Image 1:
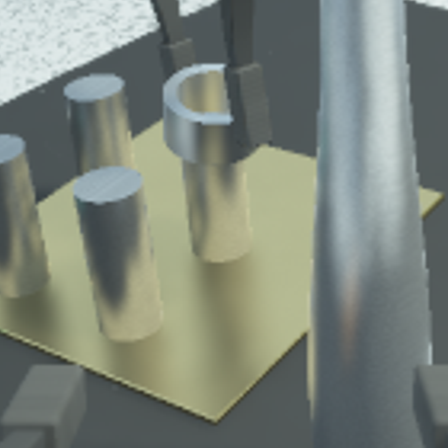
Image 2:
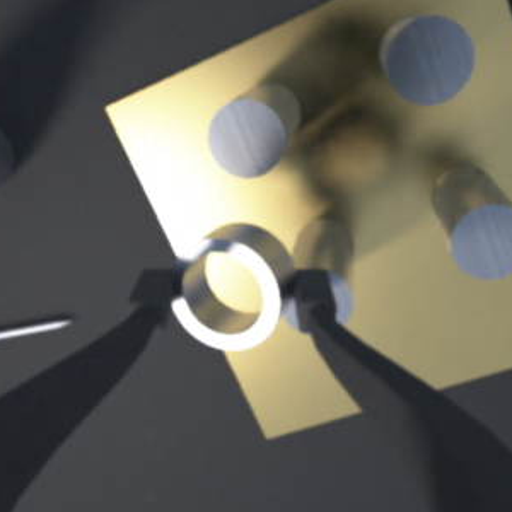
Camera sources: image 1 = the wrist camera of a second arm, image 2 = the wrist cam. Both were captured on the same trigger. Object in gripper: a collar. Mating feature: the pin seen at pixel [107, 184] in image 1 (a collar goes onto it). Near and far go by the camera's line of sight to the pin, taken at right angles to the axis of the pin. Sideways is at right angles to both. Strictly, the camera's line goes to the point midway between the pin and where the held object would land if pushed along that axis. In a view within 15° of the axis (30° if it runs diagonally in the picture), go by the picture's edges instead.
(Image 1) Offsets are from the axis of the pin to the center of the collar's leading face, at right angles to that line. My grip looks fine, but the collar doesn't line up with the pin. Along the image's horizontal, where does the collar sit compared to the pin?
To the right of it.
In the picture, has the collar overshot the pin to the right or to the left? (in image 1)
It has overshot to the right.
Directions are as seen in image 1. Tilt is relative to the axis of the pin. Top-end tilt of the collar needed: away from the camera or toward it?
The top end needs tilting 10.9° away from the camera.
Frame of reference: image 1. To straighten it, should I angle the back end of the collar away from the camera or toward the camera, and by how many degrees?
Away from the camera, 10.9 degrees
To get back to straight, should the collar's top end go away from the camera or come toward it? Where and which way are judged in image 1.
Away
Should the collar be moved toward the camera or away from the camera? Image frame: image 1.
toward the camera
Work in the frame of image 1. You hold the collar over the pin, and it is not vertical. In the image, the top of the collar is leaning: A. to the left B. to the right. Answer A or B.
B
